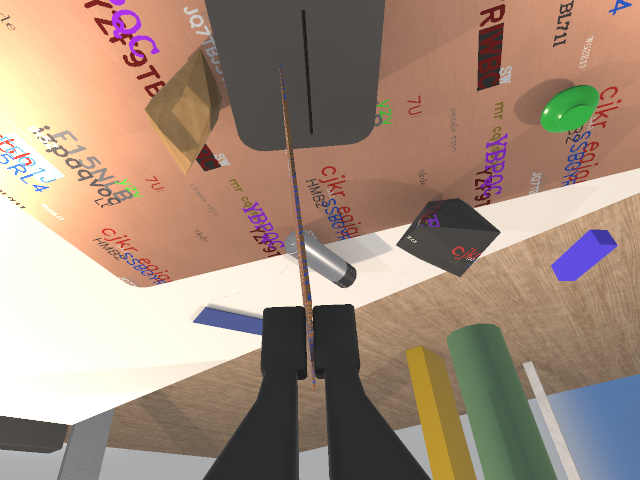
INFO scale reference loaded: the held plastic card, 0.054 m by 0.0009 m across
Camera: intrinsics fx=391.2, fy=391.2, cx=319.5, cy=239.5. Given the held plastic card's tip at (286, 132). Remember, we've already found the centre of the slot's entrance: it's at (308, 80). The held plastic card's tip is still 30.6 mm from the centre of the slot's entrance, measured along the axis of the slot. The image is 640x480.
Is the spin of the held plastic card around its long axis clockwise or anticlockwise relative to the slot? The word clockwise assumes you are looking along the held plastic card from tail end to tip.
clockwise

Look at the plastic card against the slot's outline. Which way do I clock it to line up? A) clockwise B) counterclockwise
B

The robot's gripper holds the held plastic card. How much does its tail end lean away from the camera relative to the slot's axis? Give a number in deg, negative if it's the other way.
0.1

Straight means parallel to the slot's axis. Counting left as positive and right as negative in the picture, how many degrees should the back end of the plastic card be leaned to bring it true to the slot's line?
2.7°

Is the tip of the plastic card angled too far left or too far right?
Too far left

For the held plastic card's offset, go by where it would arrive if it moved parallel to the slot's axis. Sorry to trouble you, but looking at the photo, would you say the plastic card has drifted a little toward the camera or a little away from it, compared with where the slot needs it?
away

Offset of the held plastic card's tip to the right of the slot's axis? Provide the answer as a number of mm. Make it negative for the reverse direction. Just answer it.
-10.0

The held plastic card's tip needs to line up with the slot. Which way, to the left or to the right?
right
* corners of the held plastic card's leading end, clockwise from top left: (279, 66), (282, 66), (291, 182), (289, 182)
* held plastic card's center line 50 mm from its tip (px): (298, 238)
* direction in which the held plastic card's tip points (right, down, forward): [-0.12, -0.79, 0.60]
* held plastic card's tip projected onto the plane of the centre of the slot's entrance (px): (284, 87)
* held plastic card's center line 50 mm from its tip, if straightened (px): (290, 238)
